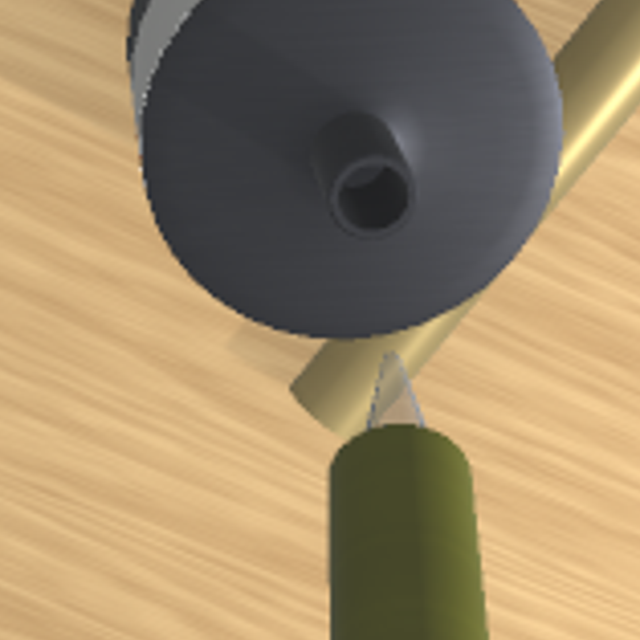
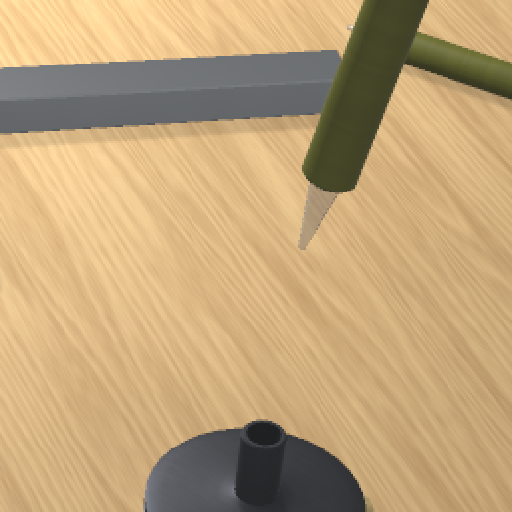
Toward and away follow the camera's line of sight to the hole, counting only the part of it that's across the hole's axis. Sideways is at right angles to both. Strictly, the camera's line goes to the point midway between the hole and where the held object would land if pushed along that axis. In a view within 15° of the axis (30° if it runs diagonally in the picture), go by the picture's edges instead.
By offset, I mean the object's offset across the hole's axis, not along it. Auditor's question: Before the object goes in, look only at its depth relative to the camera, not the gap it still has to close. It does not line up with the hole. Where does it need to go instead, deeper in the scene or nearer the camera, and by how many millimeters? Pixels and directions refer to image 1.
Deeper in the scene, 6.4 mm
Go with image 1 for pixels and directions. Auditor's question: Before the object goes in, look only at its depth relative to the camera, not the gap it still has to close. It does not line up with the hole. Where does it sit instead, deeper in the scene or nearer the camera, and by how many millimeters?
Nearer the camera, 6.4 mm
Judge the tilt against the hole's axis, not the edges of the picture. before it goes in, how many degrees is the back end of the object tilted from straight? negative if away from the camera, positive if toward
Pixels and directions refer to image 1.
-10°
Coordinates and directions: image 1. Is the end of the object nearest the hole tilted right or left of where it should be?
right
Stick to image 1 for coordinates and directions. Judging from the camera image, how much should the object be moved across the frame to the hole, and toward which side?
4.7 mm toward the right
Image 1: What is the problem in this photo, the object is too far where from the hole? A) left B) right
A
